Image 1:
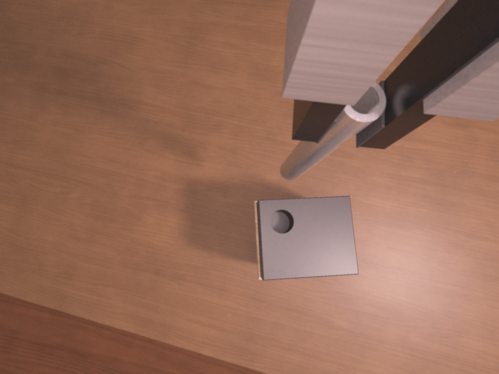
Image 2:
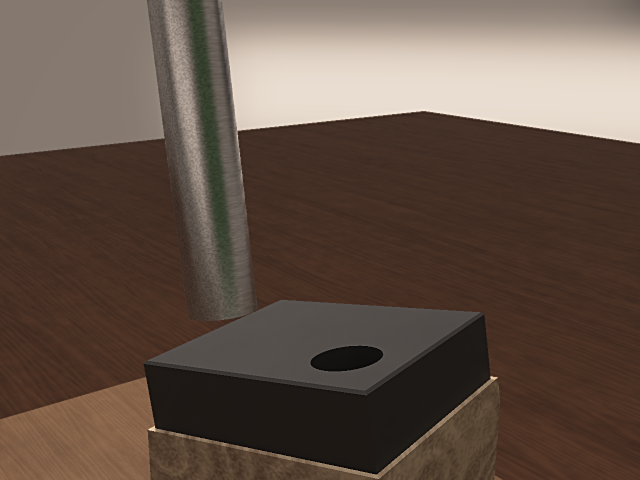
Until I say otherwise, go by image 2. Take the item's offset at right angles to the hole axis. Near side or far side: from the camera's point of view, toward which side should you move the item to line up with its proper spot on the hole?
Far side
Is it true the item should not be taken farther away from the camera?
No
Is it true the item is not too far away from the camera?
Yes
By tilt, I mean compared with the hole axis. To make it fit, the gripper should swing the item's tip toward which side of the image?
Right
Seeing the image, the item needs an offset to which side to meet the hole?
The right
